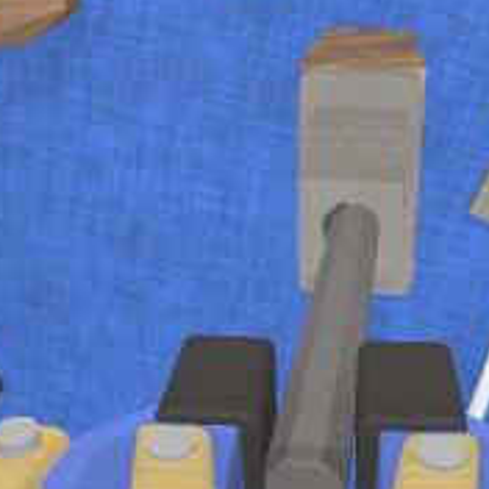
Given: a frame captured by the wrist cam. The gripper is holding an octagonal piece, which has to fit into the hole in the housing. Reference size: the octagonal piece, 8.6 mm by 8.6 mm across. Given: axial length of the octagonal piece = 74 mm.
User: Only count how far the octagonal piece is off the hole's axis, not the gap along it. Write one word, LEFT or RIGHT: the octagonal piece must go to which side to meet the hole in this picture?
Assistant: LEFT

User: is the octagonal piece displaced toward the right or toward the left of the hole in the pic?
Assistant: toward the right

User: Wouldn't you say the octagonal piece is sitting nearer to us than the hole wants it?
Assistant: Yes

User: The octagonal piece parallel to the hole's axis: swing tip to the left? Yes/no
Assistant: Yes

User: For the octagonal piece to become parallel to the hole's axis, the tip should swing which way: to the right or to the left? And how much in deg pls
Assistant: 2° left
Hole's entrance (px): (349, 230)
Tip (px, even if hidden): (356, 225)
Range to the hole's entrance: 14.2 cm
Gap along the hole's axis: 1.2 mm
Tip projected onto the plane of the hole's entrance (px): (356, 223)
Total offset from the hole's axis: 2.0 mm
